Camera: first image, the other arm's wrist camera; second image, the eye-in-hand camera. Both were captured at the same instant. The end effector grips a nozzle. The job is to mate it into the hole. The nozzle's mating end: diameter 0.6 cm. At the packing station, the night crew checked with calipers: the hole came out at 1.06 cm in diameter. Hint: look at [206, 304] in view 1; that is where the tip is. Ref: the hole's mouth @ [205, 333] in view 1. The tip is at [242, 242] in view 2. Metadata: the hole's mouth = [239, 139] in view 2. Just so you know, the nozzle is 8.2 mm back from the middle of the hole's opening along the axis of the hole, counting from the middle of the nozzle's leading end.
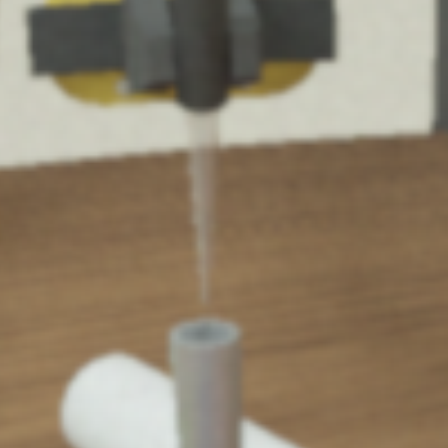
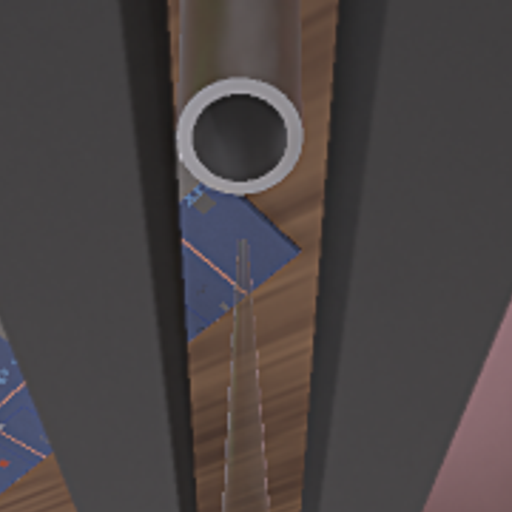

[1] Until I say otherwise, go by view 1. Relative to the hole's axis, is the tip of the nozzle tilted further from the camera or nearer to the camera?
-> Further
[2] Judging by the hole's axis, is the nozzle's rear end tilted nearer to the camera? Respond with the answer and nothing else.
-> Yes
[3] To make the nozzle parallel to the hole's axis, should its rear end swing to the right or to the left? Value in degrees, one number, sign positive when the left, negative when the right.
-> 1
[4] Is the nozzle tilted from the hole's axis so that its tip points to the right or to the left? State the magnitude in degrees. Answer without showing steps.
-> Left, 1°
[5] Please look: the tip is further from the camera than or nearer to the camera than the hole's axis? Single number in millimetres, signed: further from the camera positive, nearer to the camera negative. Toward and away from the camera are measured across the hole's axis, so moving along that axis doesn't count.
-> -6
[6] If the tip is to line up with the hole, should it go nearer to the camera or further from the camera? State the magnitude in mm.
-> Further, 6 mm
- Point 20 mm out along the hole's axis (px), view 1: [200, 235]
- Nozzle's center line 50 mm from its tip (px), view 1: [201, 47]
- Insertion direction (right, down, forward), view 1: [0.03, 0.90, 0.43]
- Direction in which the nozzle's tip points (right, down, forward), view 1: [0.01, 0.81, 0.58]
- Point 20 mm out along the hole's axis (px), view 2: [239, 286]
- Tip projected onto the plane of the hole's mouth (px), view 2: [243, 186]
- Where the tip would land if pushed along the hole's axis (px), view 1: [208, 344]
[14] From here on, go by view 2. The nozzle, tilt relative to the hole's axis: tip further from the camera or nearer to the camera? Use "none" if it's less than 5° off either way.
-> Nearer
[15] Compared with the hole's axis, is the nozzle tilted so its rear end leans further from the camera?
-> Yes
